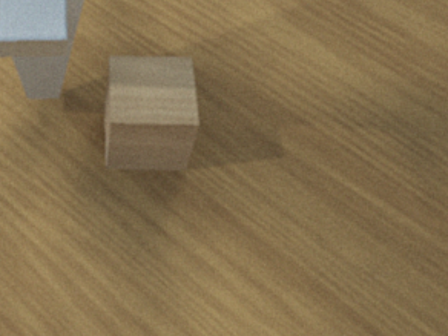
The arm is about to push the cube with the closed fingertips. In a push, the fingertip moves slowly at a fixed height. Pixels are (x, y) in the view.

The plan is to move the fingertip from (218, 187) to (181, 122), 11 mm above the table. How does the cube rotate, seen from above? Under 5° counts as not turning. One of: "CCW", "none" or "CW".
CCW
